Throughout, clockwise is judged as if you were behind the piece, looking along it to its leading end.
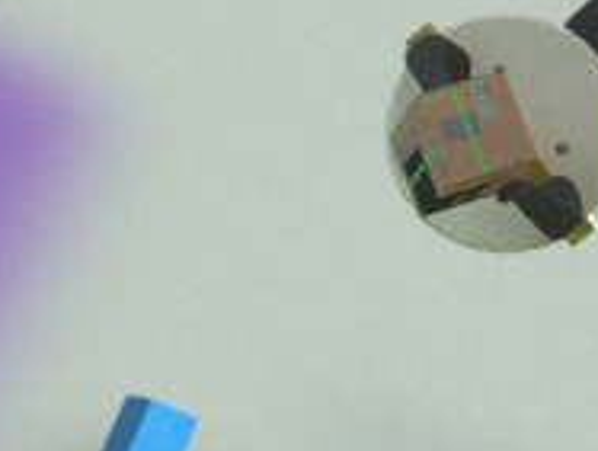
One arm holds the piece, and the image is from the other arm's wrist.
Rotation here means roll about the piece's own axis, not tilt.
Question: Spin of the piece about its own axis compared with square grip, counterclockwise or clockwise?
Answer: Counterclockwise
